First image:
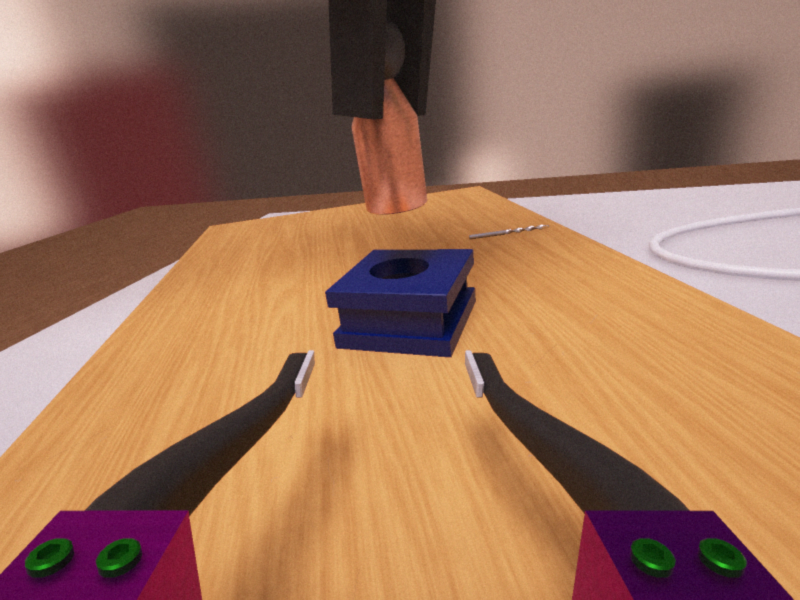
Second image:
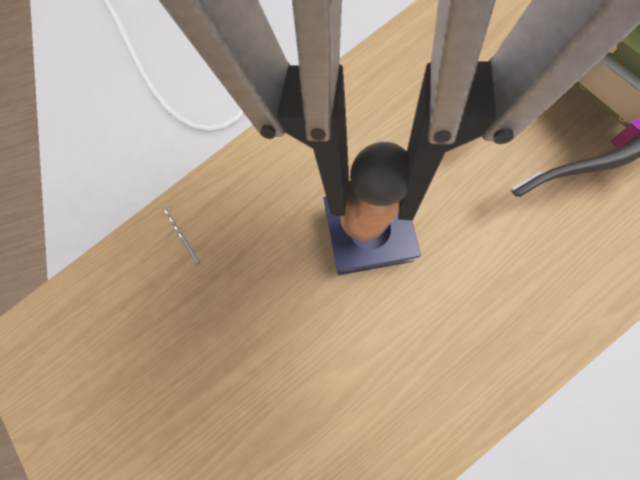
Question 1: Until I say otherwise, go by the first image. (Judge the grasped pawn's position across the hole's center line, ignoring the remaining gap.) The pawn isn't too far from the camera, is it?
Yes, it is.

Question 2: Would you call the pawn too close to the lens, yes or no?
No

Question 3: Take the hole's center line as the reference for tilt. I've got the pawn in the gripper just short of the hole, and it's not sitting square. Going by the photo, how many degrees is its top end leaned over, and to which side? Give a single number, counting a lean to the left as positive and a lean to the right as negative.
2°

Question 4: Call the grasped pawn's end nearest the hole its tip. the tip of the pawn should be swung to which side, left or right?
left

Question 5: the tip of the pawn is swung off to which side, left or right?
right

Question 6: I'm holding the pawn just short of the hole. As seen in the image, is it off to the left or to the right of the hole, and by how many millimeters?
To the right, 2.4 mm

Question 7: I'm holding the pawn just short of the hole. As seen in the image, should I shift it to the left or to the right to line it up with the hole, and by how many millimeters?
To the left, 2.4 mm

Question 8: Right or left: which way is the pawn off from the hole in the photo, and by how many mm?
Right, 2.4 mm

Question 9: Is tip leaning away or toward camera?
away

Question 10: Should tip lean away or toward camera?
toward

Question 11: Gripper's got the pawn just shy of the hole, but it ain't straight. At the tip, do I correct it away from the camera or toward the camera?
Toward
